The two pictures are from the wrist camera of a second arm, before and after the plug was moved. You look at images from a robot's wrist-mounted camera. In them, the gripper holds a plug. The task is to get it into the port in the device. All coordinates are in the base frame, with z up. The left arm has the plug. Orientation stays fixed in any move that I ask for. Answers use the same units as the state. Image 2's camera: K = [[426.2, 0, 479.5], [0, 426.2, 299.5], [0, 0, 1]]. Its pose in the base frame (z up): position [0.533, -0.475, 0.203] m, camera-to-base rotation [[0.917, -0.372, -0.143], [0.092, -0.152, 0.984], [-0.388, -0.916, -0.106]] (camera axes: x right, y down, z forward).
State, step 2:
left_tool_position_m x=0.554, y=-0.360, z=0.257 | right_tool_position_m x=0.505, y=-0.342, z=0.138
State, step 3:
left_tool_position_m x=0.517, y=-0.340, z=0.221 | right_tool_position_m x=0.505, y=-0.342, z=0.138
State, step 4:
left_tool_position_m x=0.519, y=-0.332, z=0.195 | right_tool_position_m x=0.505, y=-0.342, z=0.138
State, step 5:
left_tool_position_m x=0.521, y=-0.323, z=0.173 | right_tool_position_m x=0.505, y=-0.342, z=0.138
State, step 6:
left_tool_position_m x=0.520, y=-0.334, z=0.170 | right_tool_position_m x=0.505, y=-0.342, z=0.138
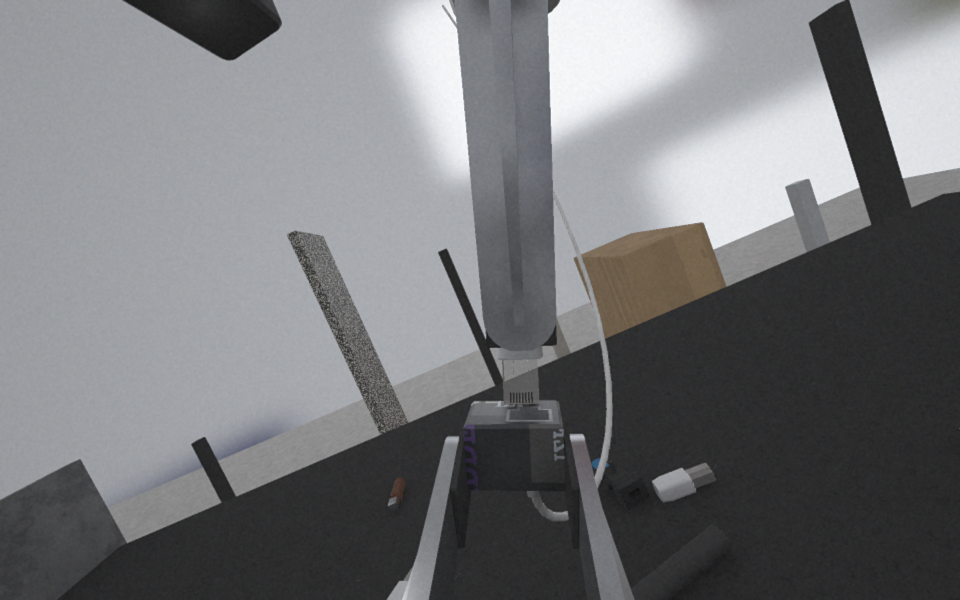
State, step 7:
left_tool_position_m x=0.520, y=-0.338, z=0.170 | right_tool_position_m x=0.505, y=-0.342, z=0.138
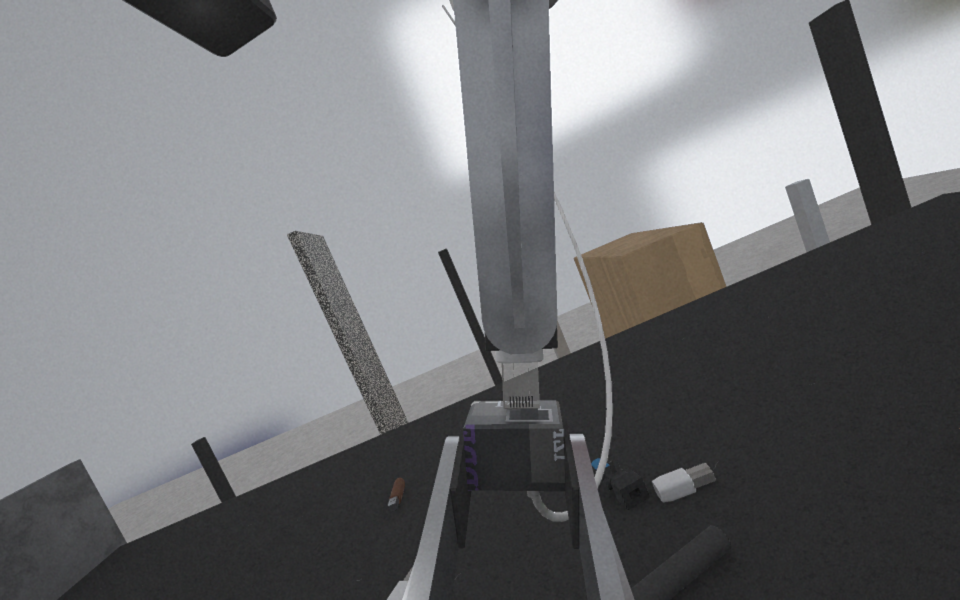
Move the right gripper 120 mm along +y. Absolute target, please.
x=0.505, y=-0.222, z=0.138
